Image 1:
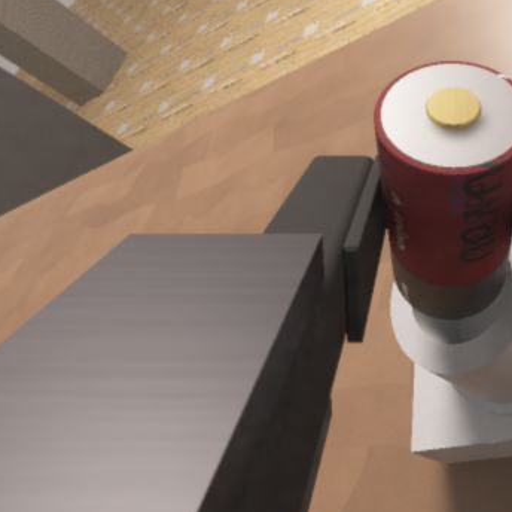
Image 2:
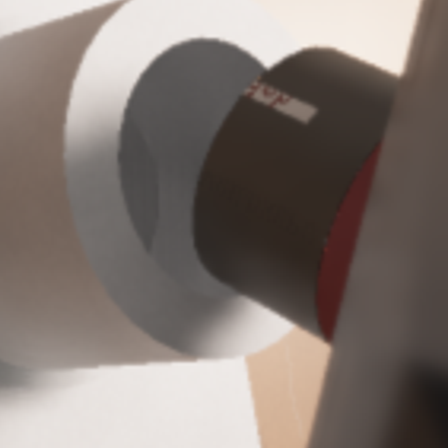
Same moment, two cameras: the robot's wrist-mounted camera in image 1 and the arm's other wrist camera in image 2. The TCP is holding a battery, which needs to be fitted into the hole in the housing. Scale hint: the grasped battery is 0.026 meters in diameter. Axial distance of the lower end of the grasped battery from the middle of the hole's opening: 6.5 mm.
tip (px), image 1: [449, 264]
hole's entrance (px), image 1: [459, 283]
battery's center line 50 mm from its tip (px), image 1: [453, 110]
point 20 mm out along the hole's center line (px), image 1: [413, 247]
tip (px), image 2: [283, 164]
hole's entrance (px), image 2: [222, 164]
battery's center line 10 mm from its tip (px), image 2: [360, 203]
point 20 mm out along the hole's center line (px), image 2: [375, 135]
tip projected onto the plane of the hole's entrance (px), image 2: [237, 173]
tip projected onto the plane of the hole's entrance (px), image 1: [463, 275]

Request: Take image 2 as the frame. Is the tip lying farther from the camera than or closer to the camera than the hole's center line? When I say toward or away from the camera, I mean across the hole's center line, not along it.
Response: farther

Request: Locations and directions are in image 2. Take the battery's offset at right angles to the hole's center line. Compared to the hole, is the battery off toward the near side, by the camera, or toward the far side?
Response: Toward the far side, 1.8 mm.

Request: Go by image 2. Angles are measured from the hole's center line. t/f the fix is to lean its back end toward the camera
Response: true

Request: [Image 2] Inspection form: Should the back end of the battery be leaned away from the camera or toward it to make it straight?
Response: The back end should be leaned 2.7° toward the camera.

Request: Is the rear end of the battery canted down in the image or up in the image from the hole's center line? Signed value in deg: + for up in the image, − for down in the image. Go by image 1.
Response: 22.4

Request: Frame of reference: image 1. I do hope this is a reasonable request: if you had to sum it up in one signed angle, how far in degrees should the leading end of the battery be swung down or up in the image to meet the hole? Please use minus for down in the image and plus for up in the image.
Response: +22.4°
